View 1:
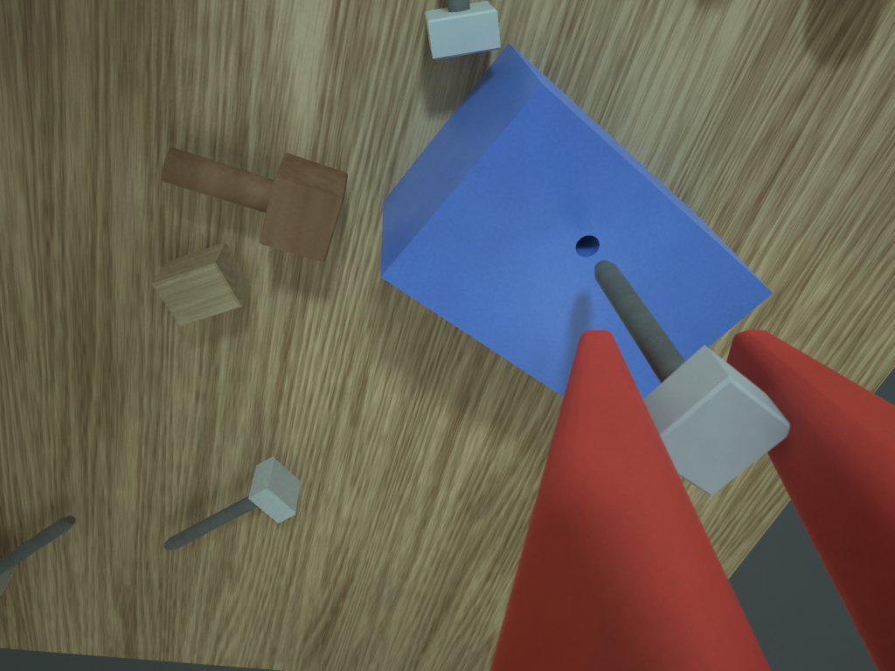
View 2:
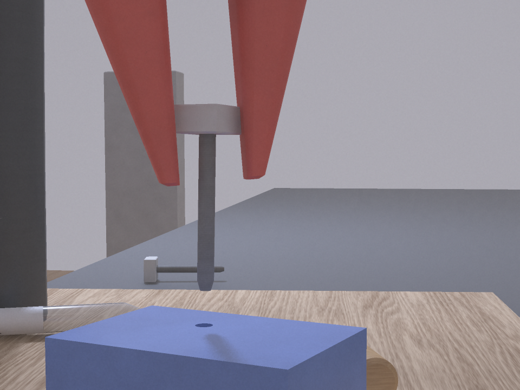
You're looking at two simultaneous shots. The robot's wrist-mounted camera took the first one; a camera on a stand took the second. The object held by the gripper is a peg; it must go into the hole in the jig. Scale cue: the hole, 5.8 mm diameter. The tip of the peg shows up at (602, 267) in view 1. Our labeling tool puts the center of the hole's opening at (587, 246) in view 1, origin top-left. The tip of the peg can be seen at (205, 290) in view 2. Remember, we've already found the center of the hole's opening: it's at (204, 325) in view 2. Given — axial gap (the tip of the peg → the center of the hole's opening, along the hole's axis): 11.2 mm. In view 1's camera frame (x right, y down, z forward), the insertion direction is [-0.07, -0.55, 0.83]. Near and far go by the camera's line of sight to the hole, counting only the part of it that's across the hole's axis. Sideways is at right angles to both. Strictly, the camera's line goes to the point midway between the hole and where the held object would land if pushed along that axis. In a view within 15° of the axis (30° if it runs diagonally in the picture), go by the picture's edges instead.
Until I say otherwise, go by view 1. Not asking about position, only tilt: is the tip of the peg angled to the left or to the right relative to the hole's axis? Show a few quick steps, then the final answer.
Tip at (602, 267)
50 mm back along its center line: (695, 404)
If it were straight, that would be at (685, 412)
The difference has a component of 12.5 px to the right
At about 6.5 px/mm, that's 12.5 / 6.5 = 1.9 mm
Its tail end leans asin(1.9 / 50) = 2° that way, so its tip points to the left
Answer: Left

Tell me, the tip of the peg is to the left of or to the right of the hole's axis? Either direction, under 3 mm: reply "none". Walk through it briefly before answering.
Tip at (602, 267), hole at (587, 246)
Gap along the axis ≈ 11.2 mm
Pushed straight in, it lands at (590, 245)
Its miss has a component of 2.6 px to the right
Scale that way ≈ 4.34 px/mm
Offset = 2.6 / 4.34 = 0.6 mm
Answer: none

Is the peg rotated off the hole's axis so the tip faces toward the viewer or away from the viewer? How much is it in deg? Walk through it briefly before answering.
If it were straight, the peg would be seen about 32° from end-on
It's seen about 32° from end-on
Its tail end leans 32 - 32 = 0°
Answer: 0°
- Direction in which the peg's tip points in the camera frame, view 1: [-0.09, -0.52, 0.85]
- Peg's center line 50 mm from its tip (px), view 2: (207, 134)
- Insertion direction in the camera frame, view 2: [0.00, 1.00, 0.07]
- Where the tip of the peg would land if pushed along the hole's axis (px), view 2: (205, 325)
